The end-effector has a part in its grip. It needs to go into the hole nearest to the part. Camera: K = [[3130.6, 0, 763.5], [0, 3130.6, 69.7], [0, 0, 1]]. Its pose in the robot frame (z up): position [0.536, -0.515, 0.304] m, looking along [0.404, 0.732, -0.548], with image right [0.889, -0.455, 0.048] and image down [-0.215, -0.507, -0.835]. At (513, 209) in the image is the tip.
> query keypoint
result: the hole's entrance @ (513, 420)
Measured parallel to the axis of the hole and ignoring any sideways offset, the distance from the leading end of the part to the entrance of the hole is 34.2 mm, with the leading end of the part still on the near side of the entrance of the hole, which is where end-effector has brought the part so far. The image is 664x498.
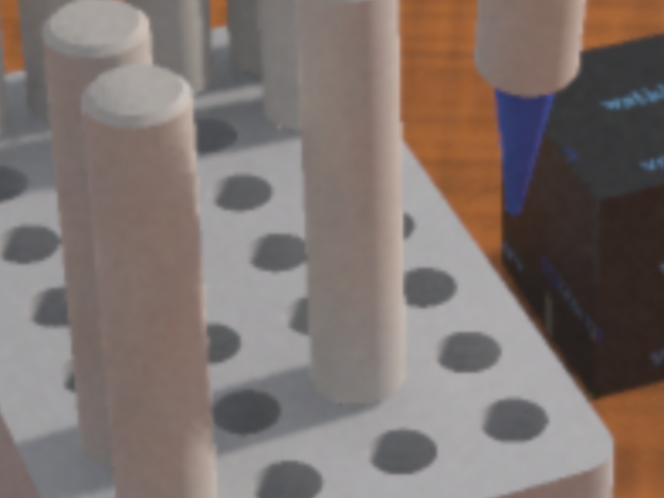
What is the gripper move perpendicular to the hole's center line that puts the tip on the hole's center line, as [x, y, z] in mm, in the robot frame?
[0.4, 0.8, 0.0]

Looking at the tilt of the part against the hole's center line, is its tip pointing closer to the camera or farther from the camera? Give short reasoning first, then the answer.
Tip at (513, 209)
30 mm back along its center line: (528, 33)
If it were straight, that would be at (514, 2)
The difference has a component of 26.2 px closer to the camera
At about 4.6 px/mm, that's 26.2 / 4.6 = 5.7 mm
Its upper end leans asin(5.7 / 30) = 11° that way, so its tip points farther from the camera
Answer: farther

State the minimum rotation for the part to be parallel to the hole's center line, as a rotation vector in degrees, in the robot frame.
[-11, 1, 0]

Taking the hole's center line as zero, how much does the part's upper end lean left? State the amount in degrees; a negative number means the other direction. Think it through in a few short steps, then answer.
Tip at (513, 209)
30 mm back along its center line: (528, 33)
If it were straight, that would be at (514, 2)
The difference has a component of 14.2 px right
At about 8.6 px/mm, that's 14.2 / 8.6 = 1.7 mm
Its upper end leans asin(1.7 / 30) = 3° that way, so its tip points left
Answer: -3

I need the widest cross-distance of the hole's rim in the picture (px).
69 px

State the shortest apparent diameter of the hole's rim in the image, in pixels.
44 px

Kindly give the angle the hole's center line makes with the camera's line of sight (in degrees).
50°

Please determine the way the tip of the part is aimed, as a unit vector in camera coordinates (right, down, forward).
[-0.11, 0.71, 0.69]

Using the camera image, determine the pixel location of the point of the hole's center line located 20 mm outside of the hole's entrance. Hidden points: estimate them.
(514, 296)

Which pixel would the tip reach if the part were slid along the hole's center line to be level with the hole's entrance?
(512, 425)
